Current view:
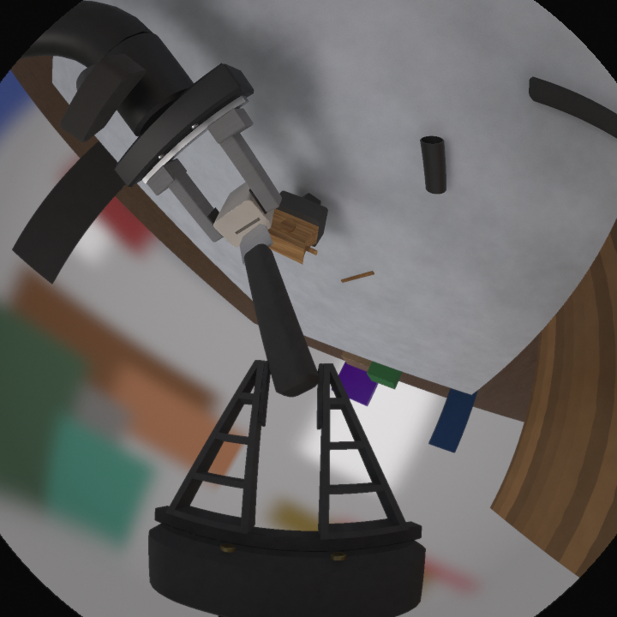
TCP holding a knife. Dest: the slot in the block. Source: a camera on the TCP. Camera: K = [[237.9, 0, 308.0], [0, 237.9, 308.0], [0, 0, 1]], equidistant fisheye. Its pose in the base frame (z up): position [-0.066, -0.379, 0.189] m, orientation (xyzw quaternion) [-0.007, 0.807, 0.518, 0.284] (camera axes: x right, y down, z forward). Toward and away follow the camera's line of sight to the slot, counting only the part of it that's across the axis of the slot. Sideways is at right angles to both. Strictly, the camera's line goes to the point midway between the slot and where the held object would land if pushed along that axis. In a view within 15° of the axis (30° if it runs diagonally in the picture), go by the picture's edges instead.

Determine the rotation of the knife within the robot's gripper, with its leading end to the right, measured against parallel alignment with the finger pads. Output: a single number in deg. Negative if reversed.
-20
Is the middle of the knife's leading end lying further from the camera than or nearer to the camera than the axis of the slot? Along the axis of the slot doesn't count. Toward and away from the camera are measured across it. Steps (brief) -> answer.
Leading end at (251, 230), slot at (247, 226)
Gap along the axis ≈ 11.2 mm
Pushed straight in, it lands at (253, 222)
Its miss has a component of 5.3 px nearer to the camera
Scale that way ≈ 1.1 px/mm
Offset = 5.3 / 1.1 = 4.8 mm
So: Nearer
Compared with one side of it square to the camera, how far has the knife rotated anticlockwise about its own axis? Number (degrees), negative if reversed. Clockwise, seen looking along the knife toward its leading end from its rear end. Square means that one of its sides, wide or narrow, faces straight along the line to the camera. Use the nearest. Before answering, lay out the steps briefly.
Across its leading end, its midline runs from (243, 237) to (260, 223)
Square to the camera, that would run from (240, 233) to (262, 227)
So it's rolled about 26° anticlockwise
So: 26
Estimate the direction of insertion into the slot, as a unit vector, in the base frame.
[0.54, 0.13, -0.83]
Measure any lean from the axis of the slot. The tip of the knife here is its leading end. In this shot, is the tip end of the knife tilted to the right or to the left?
It's tilted to the left.
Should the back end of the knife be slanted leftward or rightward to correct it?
It should be slanted leftward.
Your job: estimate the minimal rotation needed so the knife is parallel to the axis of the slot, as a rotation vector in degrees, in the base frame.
[1, 17, 3]
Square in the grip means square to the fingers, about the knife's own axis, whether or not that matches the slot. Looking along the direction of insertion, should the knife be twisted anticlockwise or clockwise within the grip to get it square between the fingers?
clockwise
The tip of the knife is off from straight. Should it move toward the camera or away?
toward
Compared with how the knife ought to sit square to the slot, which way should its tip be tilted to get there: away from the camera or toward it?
Toward it
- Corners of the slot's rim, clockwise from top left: (234, 232), (258, 217), (260, 219), (237, 234)
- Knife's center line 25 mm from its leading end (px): (256, 249)
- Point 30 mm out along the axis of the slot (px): (240, 250)
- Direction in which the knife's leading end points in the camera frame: [-0.31, -0.72, 0.61]
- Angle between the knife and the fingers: 20 degrees
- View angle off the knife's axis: 30 degrees
